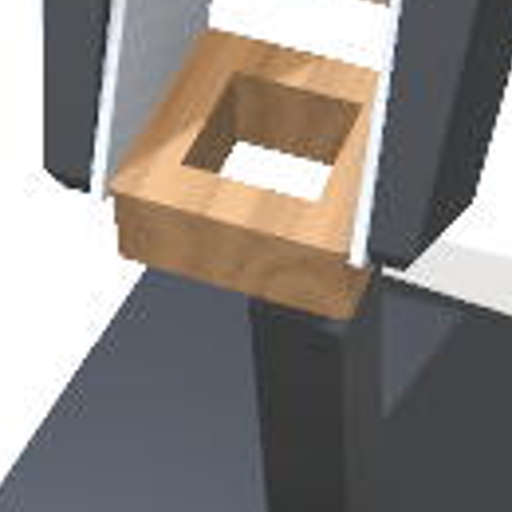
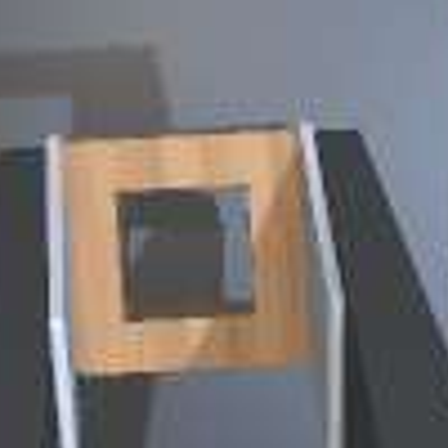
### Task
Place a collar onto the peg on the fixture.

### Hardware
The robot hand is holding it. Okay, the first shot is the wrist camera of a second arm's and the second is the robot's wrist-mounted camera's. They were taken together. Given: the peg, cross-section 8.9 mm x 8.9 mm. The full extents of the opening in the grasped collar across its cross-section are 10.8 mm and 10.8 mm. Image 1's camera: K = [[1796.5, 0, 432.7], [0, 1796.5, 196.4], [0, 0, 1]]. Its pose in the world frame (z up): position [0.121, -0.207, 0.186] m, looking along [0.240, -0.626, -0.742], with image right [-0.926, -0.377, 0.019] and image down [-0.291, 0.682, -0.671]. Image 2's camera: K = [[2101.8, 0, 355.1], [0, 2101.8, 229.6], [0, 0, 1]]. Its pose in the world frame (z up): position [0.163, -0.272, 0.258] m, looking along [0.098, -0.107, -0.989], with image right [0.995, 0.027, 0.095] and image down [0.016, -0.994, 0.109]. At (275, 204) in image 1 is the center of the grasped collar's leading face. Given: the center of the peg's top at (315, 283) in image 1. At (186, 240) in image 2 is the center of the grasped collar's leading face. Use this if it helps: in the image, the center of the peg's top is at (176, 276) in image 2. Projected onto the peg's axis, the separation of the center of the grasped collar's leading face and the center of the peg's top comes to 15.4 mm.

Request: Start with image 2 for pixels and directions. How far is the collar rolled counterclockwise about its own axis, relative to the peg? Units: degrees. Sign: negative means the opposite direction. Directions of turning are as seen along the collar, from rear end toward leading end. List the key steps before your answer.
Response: Across its leading end, its midline runs from (73, 247) to (298, 234)
Matched to the peg, that would run from (73, 238) to (298, 242)
So it's rolled about 5° counterclockwise
Answer: +5

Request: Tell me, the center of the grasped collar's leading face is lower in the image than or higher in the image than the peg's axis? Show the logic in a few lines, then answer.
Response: Leading end at (186, 240), peg at (176, 276)
Gap along the axis ≈ 15.4 mm
Pushed straight on, it lands at (183, 221)
Its miss has a component of 55.2 px up in the image
Scale that way ≈ 10.69 px/mm
Offset = 55.2 / 10.69 = 5.2 mm
Answer: Higher

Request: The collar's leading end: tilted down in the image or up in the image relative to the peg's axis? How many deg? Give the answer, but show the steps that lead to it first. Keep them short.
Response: Leading end at (186, 240)
10 mm back along its center line: (185, 256)
If it were straight, that would be at (188, 254)
The difference has a component of 2.2 px down in the image
At about 12.28 px/mm, that's 2.2 / 12.28 = 0.2 mm
Its rear end leans asin(0.2 / 10) = 1° that way, so its leading end points up in the image
Answer: 1 deg up

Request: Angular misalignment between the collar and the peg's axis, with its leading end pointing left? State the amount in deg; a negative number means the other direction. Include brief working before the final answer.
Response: Leading end at (186, 240)
10 mm back along its center line: (185, 256)
If it were straight, that would be at (188, 254)
The difference has a component of 3.2 px left
At about 12.41 px/mm, that's 3.2 / 12.41 = 0.3 mm
Its rear end leans asin(0.3 / 10) = 2° that way, so its leading end points right
Answer: -2

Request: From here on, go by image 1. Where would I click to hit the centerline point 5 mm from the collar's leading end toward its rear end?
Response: (274, 160)

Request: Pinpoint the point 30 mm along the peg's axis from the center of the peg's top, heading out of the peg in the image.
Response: (303, 30)

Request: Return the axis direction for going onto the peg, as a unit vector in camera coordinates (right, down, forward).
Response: [-0.02, 0.67, 0.74]

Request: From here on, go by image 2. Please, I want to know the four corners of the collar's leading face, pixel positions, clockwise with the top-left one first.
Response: (66, 135), (292, 122), (304, 343), (81, 357)

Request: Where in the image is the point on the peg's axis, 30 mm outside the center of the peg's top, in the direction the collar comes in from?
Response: (180, 326)

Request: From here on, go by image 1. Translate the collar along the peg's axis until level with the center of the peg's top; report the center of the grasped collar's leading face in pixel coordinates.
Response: (284, 323)
